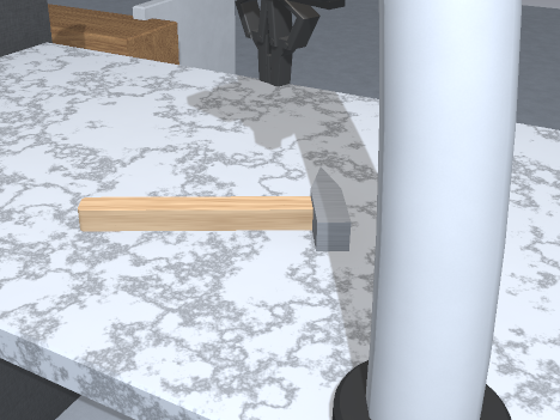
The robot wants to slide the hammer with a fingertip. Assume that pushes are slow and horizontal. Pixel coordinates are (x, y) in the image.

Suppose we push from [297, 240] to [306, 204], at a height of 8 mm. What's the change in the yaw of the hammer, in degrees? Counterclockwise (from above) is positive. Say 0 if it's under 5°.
-33
